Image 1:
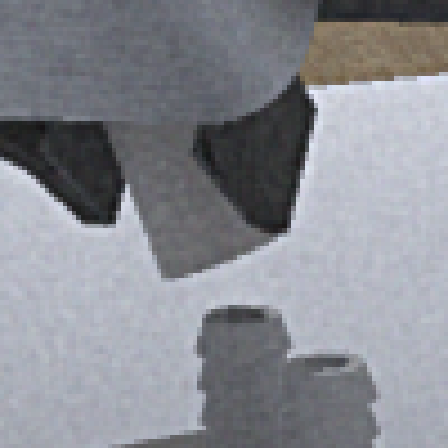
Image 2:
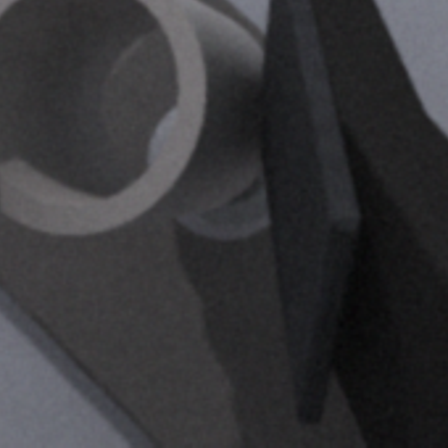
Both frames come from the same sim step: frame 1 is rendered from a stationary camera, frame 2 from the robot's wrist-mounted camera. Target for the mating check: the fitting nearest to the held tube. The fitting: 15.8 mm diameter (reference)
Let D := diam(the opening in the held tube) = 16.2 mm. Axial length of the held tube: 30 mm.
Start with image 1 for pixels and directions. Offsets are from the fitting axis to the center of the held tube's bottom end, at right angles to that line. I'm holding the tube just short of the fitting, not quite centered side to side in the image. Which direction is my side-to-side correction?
Rightward.
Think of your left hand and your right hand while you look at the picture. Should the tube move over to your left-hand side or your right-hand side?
It should move over to the right-hand side.
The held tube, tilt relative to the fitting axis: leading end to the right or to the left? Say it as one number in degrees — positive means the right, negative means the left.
17
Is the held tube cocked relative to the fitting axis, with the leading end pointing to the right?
yes
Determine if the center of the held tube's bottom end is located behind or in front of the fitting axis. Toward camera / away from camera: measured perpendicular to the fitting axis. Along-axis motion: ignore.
behind
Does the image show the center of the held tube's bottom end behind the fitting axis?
yes
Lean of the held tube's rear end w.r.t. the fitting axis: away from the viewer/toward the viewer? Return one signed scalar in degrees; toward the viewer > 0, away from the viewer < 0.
-9
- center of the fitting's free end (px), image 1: (241, 314)
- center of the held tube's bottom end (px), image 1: (221, 258)
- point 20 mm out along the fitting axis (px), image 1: (233, 192)
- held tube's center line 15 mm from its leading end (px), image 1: (188, 170)
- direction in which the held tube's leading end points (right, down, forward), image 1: [0.35, 0.93, 0.14]
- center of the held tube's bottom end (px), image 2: (179, 107)
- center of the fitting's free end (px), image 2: (229, 164)
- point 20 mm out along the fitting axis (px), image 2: (254, 168)
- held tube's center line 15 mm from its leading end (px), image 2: (133, 99)
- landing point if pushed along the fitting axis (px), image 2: (175, 109)
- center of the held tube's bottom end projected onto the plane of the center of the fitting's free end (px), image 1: (224, 303)
